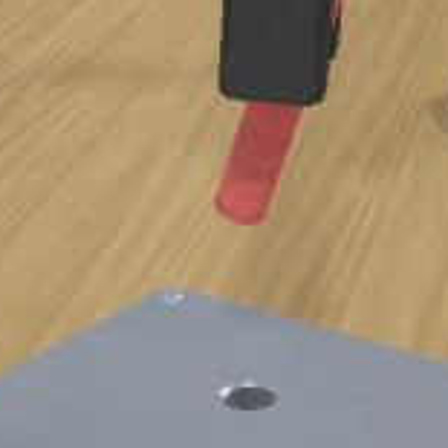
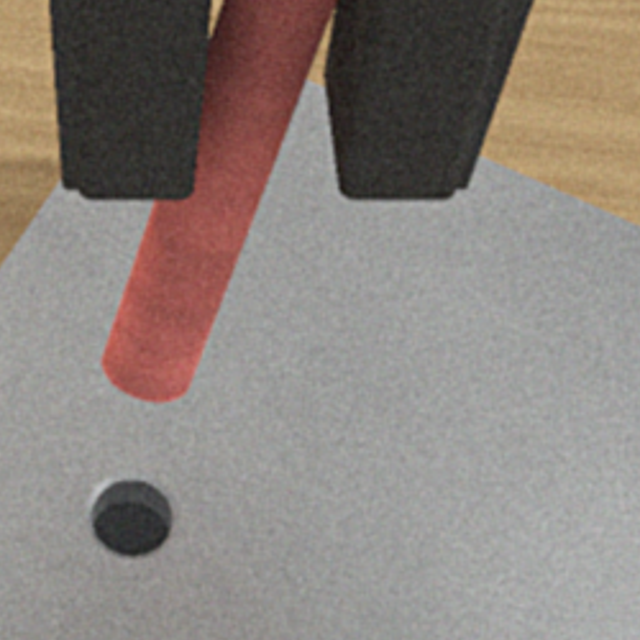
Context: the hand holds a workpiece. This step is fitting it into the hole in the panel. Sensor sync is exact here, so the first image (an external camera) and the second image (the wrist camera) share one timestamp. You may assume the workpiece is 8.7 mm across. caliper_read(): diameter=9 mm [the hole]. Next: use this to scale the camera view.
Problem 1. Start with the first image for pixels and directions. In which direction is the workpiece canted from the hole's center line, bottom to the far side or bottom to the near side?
Far side
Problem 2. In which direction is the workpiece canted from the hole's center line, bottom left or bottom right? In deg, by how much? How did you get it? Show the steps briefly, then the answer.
Bottom at (239, 208)
20 mm back along its center line: (273, 110)
If it were straight, that would be at (234, 90)
The difference has a component of 38.0 px right
At about 6.39 px/mm, that's 38.0 / 6.39 = 5.9 mm
Its back end leans asin(5.9 / 20) = 17° that way, so its bottom points left
Answer: 17° left
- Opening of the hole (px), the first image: (249, 395)
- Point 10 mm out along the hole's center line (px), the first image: (246, 341)
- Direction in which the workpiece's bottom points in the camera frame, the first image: [-0.21, 0.79, 0.58]
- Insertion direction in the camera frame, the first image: [0.07, 0.95, 0.31]
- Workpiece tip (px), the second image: (146, 369)
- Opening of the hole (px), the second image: (132, 515)
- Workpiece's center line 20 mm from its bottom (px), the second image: (206, 203)
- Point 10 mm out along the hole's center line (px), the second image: (135, 476)
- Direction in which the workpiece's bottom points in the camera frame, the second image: [-0.23, 0.79, 0.57]
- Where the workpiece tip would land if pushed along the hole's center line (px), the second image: (132, 515)
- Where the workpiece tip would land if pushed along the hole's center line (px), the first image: (249, 395)
